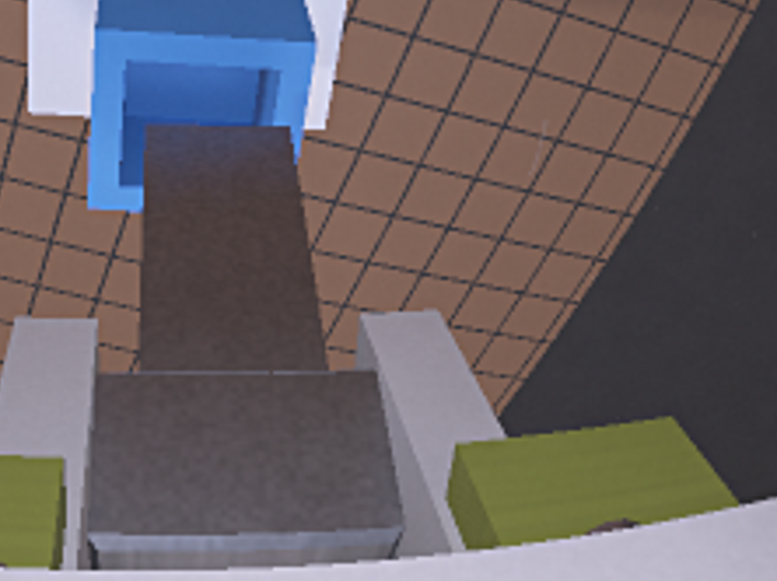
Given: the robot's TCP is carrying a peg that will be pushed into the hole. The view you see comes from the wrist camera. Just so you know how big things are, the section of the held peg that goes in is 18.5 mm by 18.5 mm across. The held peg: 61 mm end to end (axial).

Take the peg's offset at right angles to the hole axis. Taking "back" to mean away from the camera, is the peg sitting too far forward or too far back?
too far back
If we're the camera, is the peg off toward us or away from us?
away from us
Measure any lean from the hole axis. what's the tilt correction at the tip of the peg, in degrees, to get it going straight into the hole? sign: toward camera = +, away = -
-4.2°
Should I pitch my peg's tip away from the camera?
Yes.
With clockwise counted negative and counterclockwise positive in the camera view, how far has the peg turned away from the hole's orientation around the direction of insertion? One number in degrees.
+3.8°
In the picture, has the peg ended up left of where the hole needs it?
No
